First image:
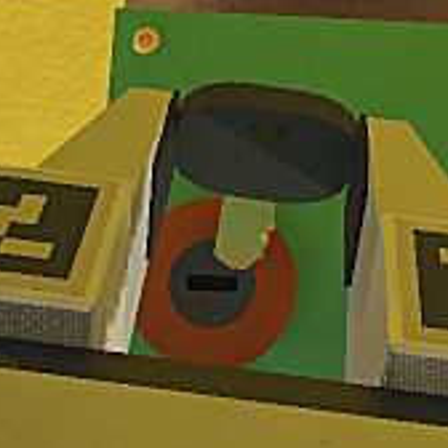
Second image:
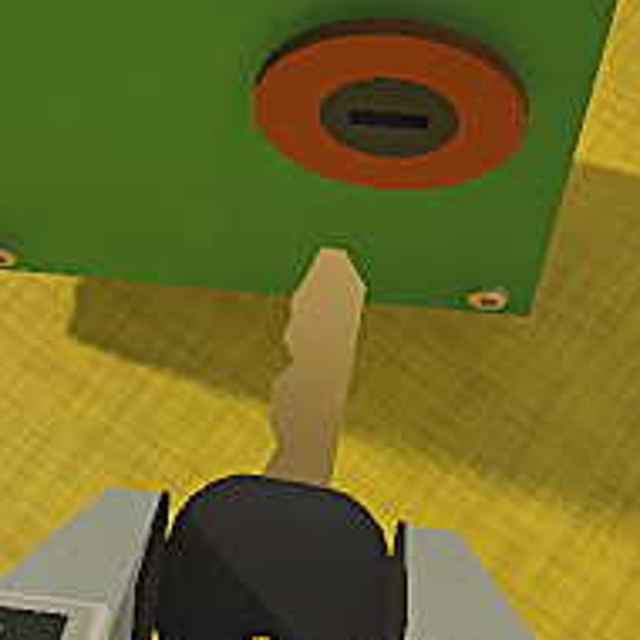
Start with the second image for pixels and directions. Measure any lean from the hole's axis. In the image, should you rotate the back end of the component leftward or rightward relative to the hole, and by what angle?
Rightward, 3°

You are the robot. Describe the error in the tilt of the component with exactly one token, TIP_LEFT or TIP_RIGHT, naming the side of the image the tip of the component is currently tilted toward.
TIP_RIGHT

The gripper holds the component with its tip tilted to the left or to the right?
The tip is tilted to the right.

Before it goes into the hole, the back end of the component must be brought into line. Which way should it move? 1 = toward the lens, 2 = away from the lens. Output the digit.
1

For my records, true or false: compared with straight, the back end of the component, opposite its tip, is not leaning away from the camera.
False

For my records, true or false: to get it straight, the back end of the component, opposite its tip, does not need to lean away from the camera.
True

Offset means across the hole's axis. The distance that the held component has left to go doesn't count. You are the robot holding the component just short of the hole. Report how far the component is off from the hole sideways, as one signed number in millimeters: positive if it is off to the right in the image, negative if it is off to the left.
-3.7 mm

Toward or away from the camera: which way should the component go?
Toward the camera

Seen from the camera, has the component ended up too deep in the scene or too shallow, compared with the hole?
Too deep
